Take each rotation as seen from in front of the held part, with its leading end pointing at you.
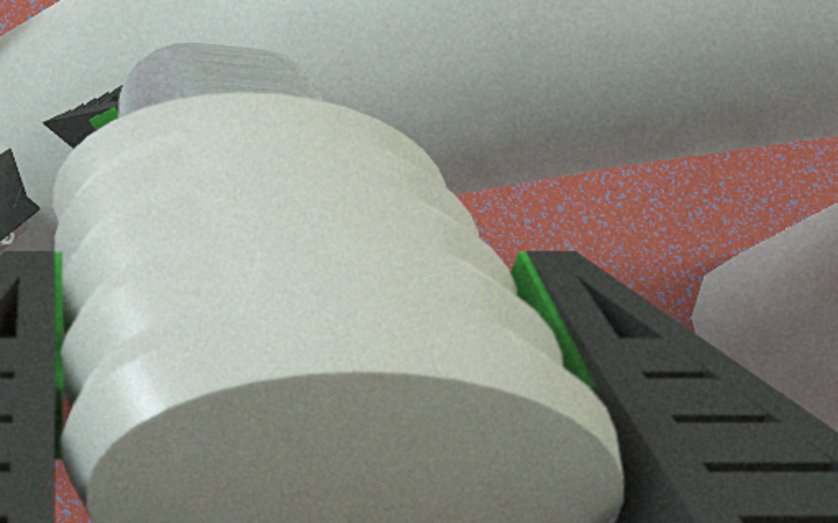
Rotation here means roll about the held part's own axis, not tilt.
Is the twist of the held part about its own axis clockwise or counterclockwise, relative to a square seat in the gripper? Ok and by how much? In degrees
Counterclockwise, 7°
